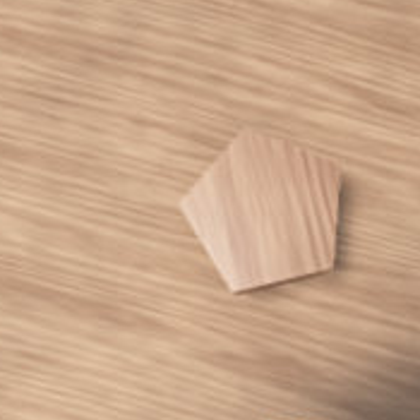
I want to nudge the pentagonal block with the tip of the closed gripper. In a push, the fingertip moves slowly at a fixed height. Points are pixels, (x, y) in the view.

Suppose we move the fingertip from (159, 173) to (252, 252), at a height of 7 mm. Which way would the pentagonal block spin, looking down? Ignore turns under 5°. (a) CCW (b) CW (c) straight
a
